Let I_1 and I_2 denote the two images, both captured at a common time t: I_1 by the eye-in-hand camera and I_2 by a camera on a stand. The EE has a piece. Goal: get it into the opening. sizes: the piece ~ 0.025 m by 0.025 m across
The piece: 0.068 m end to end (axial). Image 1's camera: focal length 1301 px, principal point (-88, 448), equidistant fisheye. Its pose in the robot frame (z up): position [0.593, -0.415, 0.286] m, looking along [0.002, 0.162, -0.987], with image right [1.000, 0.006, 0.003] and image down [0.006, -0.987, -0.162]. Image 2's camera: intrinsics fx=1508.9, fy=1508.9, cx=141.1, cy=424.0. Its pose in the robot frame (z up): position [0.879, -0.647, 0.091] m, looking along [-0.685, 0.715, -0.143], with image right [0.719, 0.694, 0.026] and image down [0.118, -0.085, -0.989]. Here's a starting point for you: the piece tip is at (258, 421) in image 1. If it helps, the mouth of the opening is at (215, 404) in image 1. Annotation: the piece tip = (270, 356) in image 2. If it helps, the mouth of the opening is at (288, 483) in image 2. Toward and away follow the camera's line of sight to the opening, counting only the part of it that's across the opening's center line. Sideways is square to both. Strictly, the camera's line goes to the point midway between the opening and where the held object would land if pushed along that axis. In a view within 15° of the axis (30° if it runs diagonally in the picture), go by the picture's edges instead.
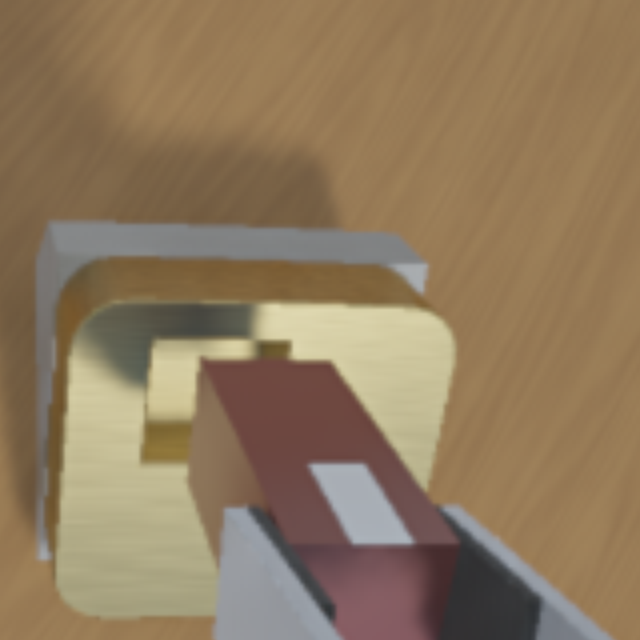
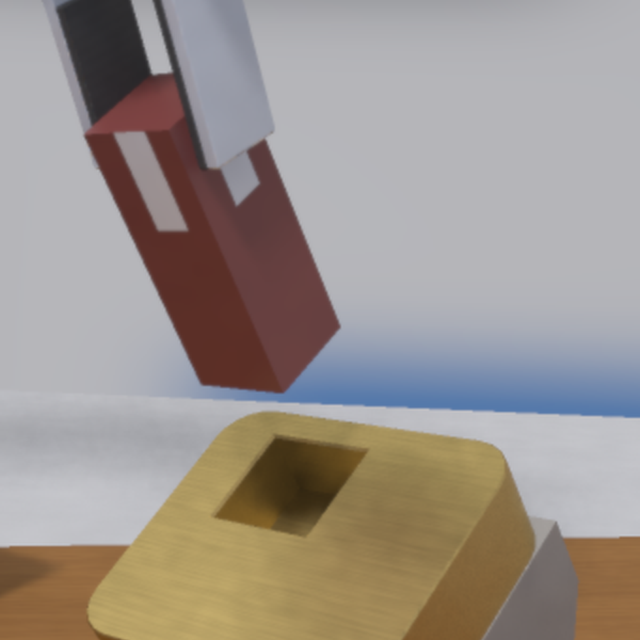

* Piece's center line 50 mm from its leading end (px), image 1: (328, 557)
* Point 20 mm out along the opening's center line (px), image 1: (235, 450)
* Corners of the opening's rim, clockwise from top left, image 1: (154, 340), (289, 343), (271, 464), (142, 463)
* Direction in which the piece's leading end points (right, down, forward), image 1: [0.02, -0.42, 0.90]
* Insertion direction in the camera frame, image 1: [0.00, -0.48, 0.88]
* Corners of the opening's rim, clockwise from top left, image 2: (273, 435), (366, 450), (305, 535), (212, 515)
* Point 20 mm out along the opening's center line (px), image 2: (258, 423)
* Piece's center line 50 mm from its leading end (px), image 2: (191, 174)
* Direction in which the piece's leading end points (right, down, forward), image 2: [0.39, 0.77, 0.51]
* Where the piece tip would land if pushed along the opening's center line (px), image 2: (315, 449)
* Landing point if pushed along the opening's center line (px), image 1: (223, 352)
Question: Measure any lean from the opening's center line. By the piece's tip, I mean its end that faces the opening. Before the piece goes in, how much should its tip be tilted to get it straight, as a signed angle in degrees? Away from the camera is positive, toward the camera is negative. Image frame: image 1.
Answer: -4°
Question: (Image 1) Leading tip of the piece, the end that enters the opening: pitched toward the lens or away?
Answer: Away
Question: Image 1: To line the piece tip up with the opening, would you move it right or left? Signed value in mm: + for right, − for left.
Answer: -6
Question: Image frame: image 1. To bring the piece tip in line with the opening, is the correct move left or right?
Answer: Left
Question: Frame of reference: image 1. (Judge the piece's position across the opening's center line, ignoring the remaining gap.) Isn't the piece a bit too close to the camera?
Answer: Yes
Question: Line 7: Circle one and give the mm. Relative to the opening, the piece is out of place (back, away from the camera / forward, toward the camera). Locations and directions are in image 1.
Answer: Forward, toward the camera, 10 mm
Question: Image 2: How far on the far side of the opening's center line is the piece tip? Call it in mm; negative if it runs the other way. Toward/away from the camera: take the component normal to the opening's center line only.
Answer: 7
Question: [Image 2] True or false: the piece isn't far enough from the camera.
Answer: False
